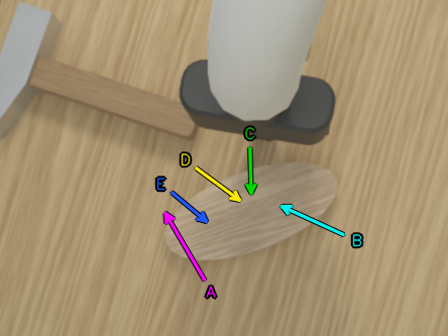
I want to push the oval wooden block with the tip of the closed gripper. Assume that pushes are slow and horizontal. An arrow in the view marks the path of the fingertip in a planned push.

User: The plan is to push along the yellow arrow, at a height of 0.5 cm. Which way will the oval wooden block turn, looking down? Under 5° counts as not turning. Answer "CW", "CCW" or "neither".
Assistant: neither
